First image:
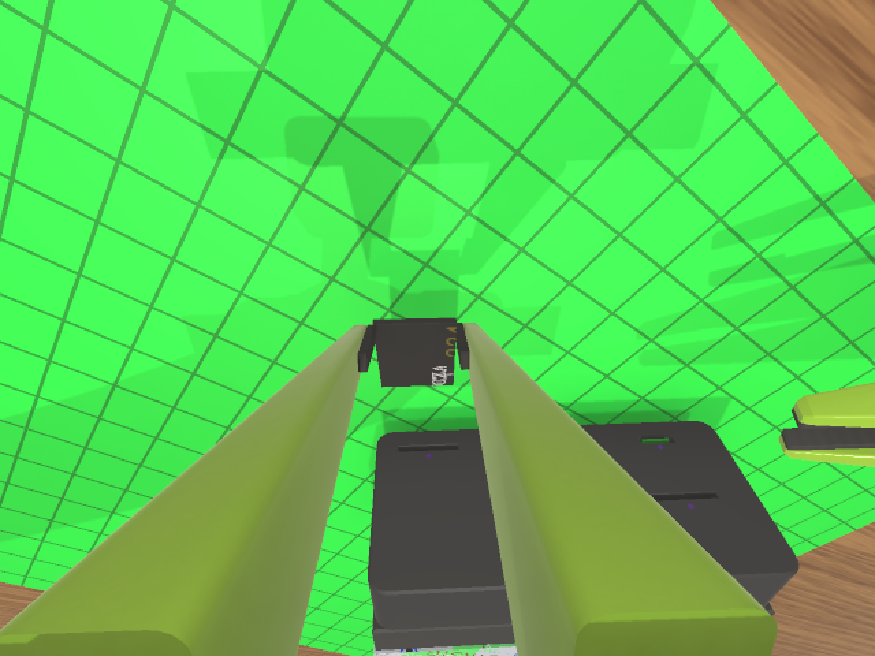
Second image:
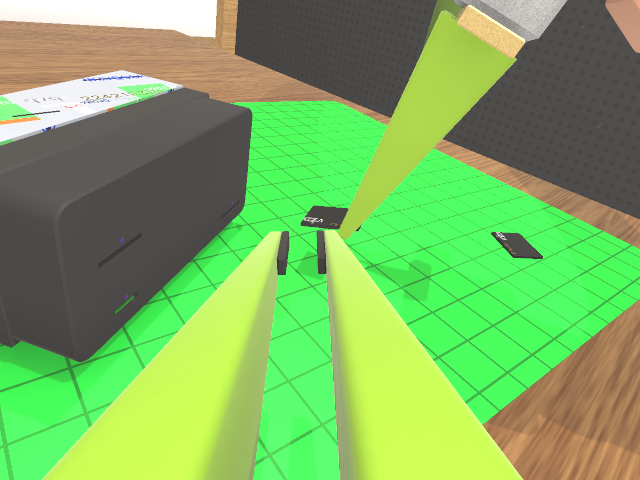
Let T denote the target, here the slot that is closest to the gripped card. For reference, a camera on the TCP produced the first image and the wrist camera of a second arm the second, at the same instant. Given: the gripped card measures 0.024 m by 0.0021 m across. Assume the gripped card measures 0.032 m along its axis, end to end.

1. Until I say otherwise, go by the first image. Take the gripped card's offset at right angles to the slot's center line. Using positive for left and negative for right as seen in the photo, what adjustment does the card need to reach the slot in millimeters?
-3.1 mm
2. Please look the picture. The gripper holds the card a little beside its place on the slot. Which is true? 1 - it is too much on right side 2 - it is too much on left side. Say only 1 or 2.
2
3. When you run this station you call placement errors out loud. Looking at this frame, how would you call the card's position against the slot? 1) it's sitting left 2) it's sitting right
1
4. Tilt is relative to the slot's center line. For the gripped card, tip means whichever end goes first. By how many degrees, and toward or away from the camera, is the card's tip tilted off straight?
12 degrees, away from the camera.
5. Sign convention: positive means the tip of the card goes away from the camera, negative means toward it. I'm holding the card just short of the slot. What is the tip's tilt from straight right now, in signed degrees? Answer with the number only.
12
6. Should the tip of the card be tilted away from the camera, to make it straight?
No
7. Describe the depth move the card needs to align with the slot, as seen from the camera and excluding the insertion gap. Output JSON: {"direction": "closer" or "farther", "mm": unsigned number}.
{"direction": "farther", "mm": 8.8}
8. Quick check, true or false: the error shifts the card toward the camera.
True
